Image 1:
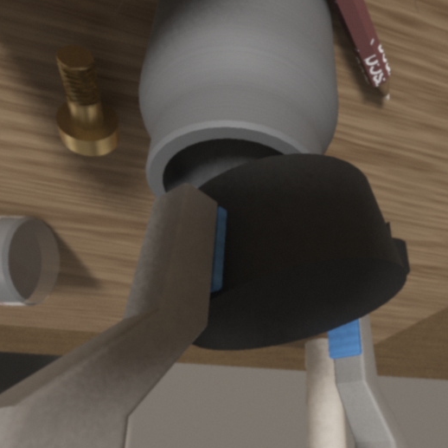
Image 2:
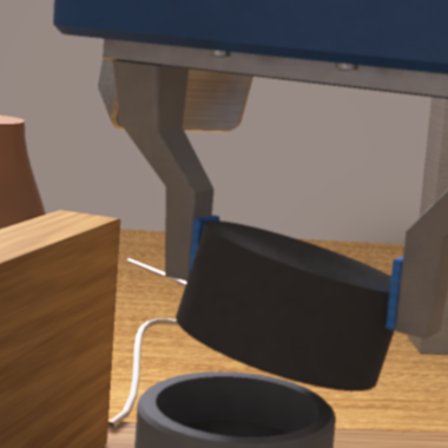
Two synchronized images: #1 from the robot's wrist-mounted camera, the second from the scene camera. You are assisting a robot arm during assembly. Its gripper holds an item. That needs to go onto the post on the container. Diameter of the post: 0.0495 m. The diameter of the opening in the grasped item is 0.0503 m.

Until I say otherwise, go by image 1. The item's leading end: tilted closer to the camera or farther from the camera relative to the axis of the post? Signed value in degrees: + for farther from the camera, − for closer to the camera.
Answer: 0
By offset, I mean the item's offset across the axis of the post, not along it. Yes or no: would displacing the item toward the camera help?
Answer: No
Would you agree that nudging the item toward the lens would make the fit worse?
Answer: Yes
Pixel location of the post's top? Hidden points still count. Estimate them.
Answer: [236, 191]
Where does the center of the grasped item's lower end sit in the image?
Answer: [272, 225]
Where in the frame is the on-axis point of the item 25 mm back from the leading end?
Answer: [297, 312]
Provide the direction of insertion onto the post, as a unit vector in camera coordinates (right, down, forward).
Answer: [0.00, -0.91, 0.43]
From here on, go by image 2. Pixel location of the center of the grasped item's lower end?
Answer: [276, 348]
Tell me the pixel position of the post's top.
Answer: [237, 404]
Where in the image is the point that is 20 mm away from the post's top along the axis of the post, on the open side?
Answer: [243, 326]
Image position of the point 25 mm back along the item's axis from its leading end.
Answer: [306, 255]
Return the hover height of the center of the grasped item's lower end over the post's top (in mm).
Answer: 13 mm
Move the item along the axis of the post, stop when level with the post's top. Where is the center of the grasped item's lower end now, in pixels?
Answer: [271, 397]
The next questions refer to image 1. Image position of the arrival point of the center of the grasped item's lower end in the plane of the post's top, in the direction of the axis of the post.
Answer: [273, 185]
